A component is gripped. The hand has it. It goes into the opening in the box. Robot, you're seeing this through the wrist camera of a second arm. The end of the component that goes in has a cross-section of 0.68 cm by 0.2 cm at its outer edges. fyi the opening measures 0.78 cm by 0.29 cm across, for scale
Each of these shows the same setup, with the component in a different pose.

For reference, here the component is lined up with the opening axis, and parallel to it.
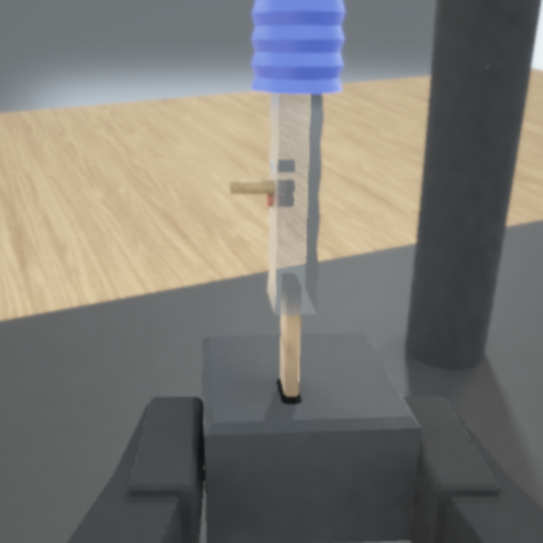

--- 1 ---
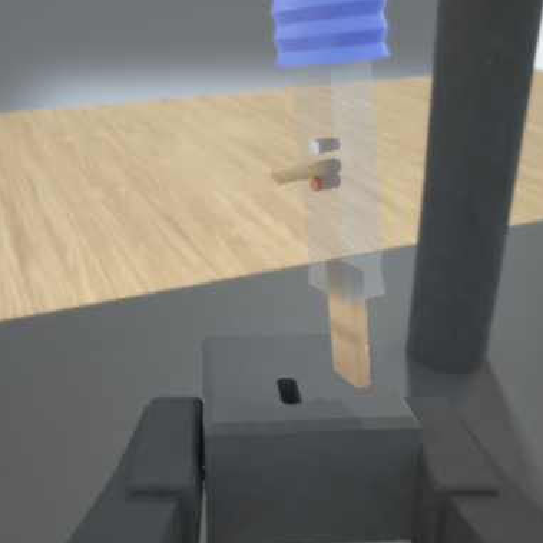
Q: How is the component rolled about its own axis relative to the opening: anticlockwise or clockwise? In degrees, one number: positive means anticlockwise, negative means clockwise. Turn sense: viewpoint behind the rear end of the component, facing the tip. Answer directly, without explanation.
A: 19
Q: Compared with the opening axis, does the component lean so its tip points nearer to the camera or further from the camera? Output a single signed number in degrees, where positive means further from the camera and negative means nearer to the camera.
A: 1
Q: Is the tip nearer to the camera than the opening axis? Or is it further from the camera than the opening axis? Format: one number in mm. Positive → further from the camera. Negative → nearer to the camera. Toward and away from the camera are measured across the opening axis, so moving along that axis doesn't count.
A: -4.0
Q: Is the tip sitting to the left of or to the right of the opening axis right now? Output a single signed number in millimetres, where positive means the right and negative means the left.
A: 8.6
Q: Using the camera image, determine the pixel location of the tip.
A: (351, 376)
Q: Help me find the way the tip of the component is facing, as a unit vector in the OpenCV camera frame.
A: [0.11, 0.95, 0.29]

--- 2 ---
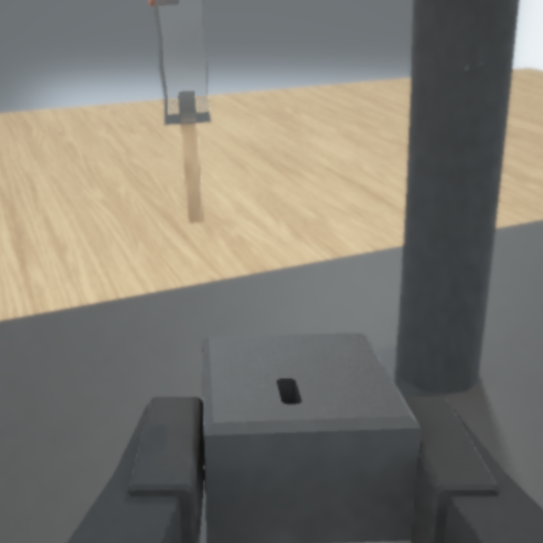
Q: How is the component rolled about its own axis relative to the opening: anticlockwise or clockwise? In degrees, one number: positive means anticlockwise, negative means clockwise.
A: 0
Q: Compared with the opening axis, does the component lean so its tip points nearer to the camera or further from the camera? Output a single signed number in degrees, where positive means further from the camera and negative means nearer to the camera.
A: 2
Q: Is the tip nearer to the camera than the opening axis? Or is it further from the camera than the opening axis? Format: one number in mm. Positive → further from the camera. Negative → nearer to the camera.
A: -1.2
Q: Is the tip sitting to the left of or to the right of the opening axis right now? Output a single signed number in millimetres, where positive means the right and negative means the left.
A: -12.7
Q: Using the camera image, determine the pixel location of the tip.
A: (196, 215)
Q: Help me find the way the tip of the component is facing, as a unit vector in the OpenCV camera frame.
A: [0.06, 0.95, 0.32]

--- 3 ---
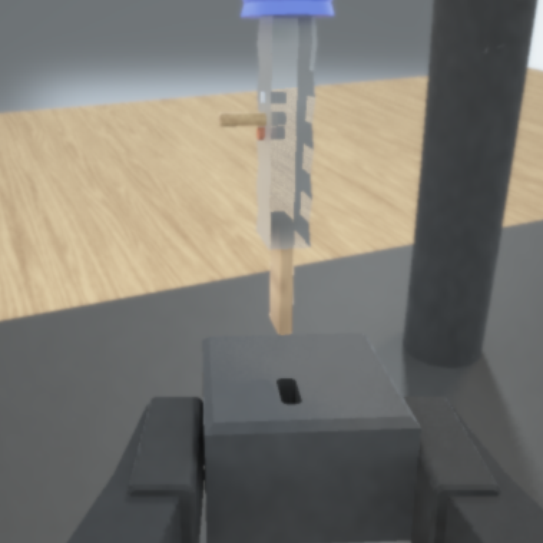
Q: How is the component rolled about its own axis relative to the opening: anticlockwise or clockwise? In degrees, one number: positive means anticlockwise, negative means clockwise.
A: 5
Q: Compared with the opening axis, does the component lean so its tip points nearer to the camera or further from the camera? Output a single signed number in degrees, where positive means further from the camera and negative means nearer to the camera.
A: 0
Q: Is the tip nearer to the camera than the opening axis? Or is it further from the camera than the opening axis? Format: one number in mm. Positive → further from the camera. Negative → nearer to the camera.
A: 1.2
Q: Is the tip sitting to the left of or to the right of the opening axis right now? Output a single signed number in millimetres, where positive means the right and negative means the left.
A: -1.4
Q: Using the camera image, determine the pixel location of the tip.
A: (280, 325)
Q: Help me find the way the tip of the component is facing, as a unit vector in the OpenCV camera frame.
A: [0.00, 0.96, 0.29]

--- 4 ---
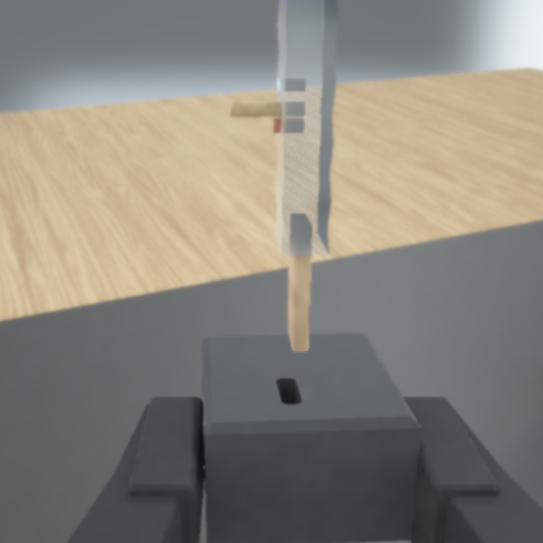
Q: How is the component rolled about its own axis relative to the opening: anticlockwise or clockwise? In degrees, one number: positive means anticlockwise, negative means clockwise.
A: -2
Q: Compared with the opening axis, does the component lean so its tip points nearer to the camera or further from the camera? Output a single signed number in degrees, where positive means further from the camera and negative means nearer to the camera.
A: 0
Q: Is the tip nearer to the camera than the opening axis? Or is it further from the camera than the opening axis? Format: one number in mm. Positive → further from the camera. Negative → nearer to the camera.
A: -8.5
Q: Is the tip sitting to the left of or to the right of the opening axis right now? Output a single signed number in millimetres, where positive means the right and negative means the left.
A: 1.0
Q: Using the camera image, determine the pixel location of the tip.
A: (297, 340)
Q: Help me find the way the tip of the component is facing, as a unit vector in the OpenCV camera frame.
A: [0.00, 0.96, 0.29]

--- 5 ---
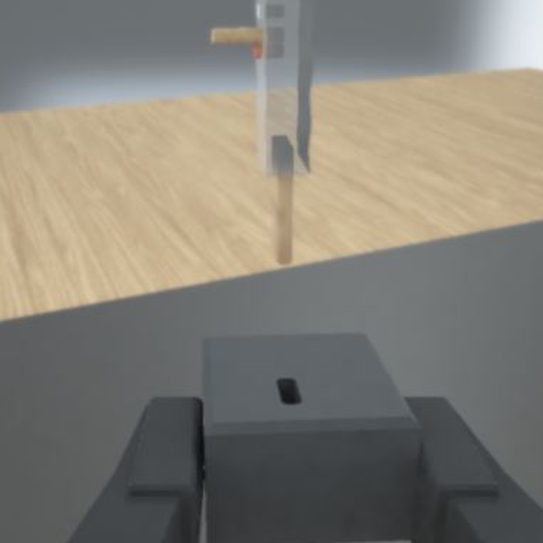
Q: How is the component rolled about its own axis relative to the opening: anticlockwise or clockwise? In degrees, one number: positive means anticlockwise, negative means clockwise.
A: 2
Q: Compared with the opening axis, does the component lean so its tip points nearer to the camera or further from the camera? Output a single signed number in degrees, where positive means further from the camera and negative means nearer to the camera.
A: 7
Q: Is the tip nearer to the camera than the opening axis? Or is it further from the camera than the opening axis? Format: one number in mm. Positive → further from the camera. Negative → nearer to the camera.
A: 0.7
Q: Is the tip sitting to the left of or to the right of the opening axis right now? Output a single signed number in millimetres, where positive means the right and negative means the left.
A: -1.4
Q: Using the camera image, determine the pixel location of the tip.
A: (281, 254)
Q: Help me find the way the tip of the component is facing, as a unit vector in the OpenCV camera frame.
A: [0.02, 0.91, 0.41]

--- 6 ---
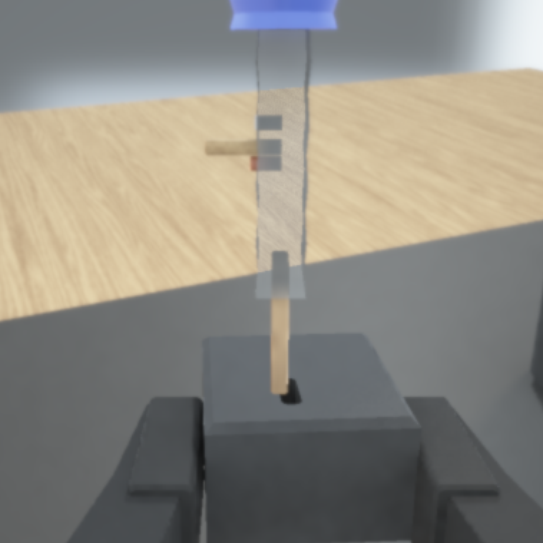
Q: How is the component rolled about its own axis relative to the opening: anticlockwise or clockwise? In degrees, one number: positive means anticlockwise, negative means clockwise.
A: -6
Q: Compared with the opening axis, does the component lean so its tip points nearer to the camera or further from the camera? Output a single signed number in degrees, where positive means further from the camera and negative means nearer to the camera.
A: 0
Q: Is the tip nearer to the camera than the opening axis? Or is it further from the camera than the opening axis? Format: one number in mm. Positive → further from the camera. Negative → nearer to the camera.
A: -12.2
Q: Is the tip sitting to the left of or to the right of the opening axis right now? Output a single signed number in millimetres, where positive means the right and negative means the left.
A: -1.3
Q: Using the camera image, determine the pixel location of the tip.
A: (278, 380)
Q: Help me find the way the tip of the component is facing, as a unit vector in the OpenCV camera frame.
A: [0.01, 0.96, 0.29]

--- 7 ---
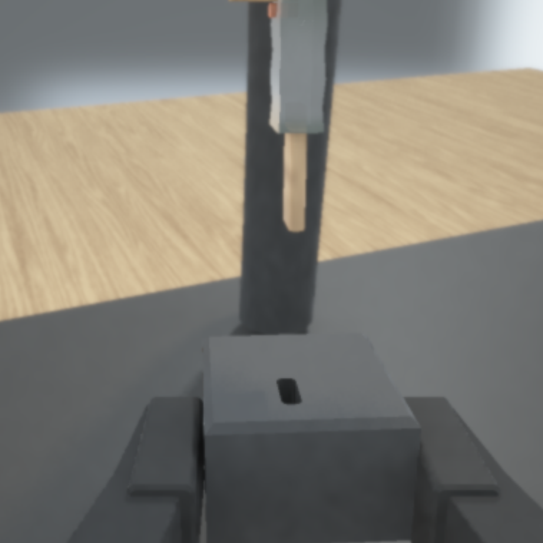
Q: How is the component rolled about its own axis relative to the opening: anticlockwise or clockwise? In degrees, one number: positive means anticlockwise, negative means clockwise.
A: 0
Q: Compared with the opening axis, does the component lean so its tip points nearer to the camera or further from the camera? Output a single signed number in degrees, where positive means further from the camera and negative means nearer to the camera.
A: 0
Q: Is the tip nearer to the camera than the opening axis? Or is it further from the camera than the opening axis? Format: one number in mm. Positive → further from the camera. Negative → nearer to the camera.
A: 0.0
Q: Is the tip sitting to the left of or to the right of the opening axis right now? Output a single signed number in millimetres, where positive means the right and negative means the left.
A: 0.1
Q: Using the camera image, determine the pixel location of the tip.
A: (293, 224)
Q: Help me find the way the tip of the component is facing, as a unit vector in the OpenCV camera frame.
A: [0.00, 0.96, 0.29]
